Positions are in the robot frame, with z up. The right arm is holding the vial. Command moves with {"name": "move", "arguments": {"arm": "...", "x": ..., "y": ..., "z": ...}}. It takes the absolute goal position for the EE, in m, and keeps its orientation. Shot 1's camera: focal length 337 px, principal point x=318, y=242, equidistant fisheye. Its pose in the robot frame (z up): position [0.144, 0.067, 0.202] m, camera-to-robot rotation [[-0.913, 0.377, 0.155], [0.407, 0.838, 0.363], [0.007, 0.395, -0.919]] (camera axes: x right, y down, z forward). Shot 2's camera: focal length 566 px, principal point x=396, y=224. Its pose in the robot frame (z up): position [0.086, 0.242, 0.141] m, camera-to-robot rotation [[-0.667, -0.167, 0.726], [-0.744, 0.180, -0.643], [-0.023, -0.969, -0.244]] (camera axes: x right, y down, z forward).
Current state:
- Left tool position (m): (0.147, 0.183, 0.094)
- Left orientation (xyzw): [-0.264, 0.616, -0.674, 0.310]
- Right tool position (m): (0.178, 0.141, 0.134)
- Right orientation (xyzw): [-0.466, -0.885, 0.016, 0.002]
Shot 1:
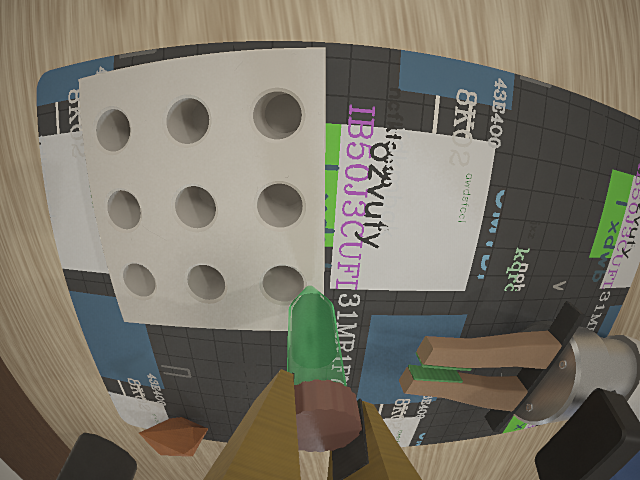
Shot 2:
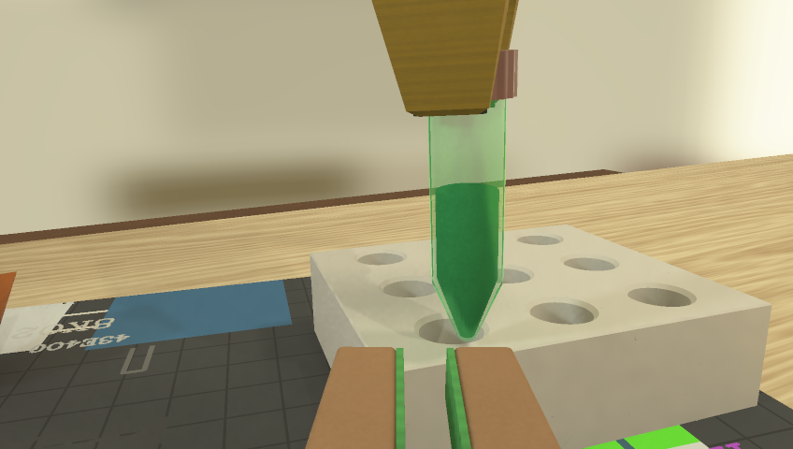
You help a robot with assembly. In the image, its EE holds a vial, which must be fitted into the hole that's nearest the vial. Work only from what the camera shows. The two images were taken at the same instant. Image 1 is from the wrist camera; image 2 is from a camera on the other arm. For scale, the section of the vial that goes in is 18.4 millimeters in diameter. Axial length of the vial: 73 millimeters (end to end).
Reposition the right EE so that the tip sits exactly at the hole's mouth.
{"name": "move", "arguments": {"arm": "right", "x": 0.189, "y": 0.135, "z": 0.132}}
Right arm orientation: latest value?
[-0.466, -0.885, 0.016, 0.002]
